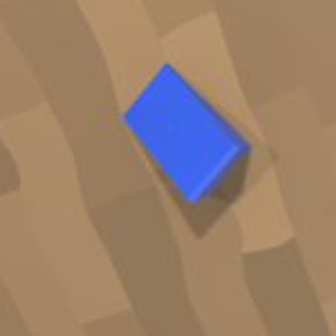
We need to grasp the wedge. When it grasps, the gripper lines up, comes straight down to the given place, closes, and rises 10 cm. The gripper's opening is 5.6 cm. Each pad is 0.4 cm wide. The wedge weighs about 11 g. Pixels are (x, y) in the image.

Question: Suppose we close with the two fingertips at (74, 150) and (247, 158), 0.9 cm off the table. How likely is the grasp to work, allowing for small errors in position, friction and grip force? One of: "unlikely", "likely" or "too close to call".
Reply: too close to call
